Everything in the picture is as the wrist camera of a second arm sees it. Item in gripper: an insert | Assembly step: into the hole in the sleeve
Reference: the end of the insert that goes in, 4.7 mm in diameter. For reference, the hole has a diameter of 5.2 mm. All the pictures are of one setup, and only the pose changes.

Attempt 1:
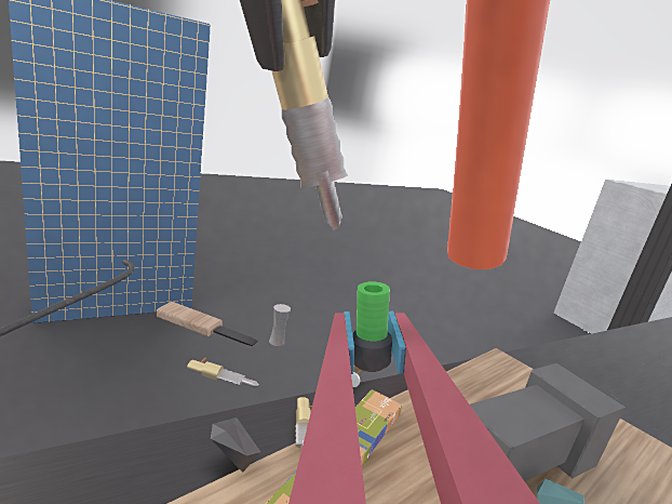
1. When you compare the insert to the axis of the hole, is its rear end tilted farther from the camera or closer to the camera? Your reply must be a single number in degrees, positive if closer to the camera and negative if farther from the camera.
8
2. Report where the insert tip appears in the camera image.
(335, 228)
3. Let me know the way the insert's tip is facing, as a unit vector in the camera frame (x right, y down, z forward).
[0.23, 0.86, 0.45]

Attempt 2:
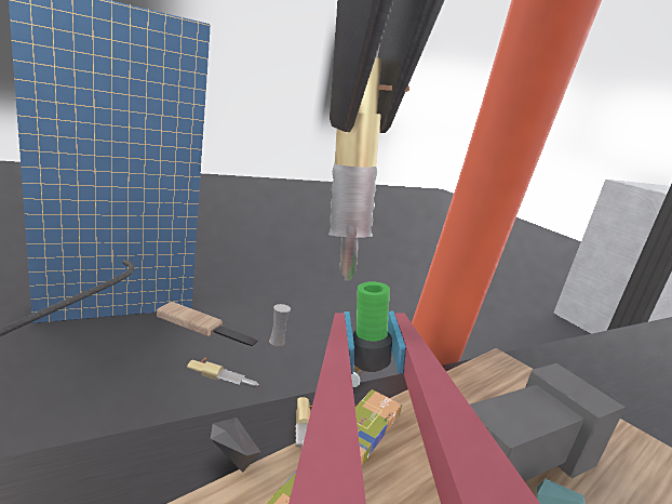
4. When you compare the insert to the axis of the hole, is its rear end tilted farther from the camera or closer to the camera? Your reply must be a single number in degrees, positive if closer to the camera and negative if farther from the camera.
-3
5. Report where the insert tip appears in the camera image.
(347, 279)
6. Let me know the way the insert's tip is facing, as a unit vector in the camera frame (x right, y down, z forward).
[-0.05, 0.95, 0.30]

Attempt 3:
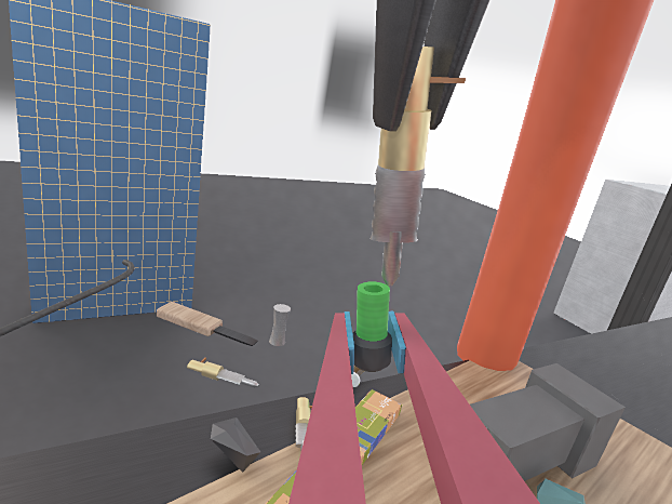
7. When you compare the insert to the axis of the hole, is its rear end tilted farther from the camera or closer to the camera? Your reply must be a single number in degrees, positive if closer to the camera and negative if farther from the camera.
4
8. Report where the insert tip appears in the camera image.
(389, 284)
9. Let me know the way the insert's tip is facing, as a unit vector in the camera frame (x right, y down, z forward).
[-0.03, 0.91, 0.42]

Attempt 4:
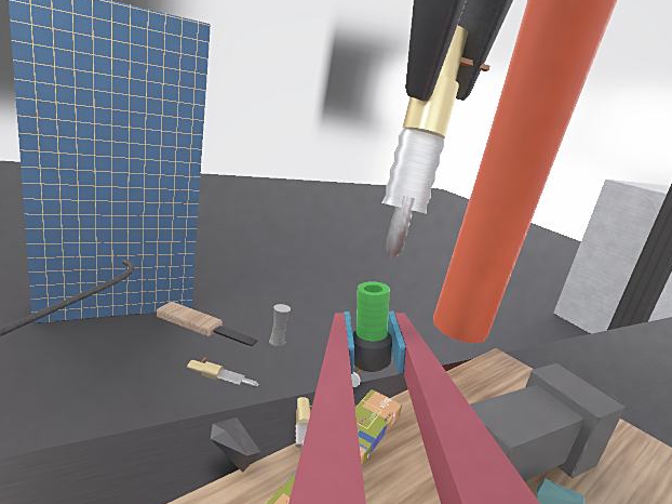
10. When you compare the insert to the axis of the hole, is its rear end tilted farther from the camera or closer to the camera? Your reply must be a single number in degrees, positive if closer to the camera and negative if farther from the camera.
-15
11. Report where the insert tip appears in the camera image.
(391, 257)
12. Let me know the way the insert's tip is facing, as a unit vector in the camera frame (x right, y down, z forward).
[-0.23, 0.97, 0.12]

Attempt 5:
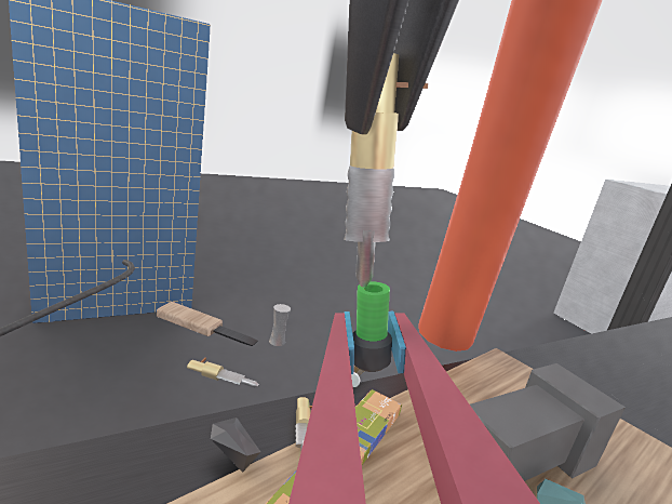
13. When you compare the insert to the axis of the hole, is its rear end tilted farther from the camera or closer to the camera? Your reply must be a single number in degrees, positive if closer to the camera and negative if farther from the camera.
-2
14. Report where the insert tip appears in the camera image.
(363, 285)
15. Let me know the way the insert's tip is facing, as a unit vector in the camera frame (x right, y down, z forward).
[-0.04, 0.95, 0.32]

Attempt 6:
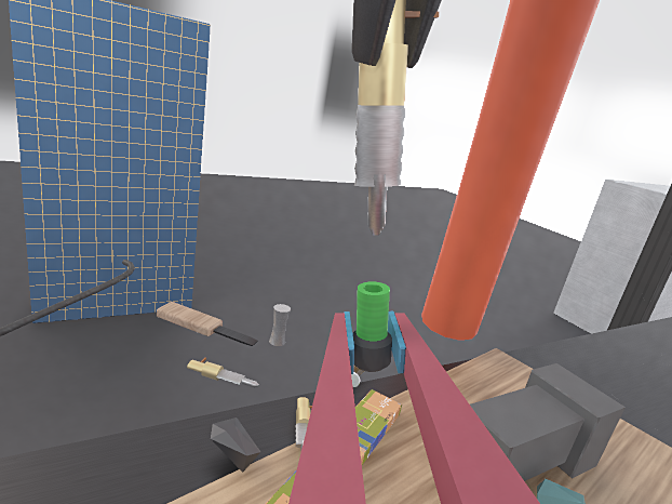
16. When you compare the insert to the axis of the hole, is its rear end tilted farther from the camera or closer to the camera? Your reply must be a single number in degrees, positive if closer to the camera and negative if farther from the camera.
0
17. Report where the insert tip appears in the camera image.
(375, 234)
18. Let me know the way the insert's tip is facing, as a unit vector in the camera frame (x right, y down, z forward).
[0.00, 0.94, 0.35]
